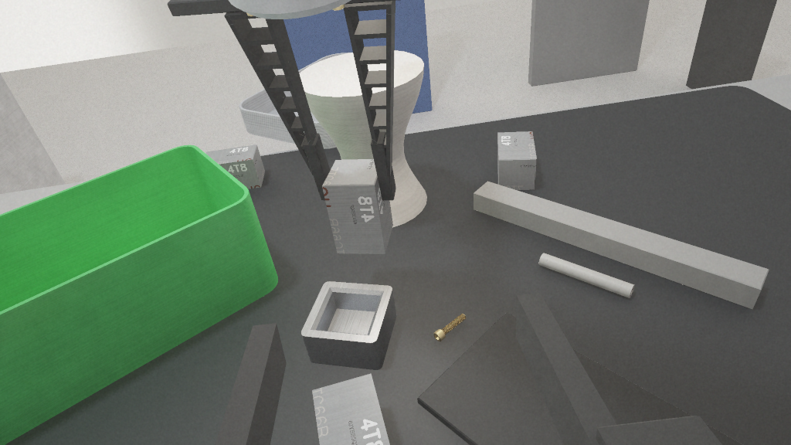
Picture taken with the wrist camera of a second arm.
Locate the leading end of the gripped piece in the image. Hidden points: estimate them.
(366, 239)

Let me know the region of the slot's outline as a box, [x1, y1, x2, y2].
[315, 289, 379, 332]

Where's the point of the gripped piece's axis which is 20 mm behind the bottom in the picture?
(361, 212)

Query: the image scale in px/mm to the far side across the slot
1.3

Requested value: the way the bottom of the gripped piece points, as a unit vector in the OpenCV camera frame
[0.11, 0.81, 0.57]

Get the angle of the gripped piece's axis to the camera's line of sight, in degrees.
54

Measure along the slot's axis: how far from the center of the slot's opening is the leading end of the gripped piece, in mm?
20 mm

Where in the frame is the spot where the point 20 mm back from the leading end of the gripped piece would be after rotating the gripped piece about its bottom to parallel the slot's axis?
(361, 212)

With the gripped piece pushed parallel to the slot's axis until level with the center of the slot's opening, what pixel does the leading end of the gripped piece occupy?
(370, 264)

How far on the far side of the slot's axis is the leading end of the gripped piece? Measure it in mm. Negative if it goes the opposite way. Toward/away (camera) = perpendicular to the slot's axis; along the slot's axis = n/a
35

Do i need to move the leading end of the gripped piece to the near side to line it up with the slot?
yes

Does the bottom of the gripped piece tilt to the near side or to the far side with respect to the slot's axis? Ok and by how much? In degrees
1° to the near side

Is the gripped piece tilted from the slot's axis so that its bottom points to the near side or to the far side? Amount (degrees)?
1° to the near side
